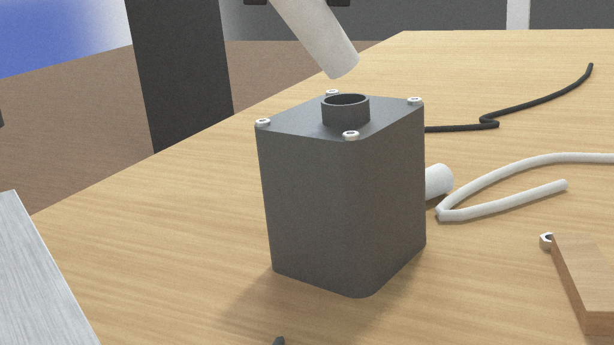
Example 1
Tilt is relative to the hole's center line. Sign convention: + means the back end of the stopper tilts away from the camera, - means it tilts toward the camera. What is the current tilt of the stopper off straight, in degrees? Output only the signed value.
-12.1

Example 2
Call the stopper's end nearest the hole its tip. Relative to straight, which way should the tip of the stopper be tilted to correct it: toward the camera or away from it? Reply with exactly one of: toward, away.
toward

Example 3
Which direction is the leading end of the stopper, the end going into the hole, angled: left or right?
right

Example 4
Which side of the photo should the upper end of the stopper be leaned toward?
The right.
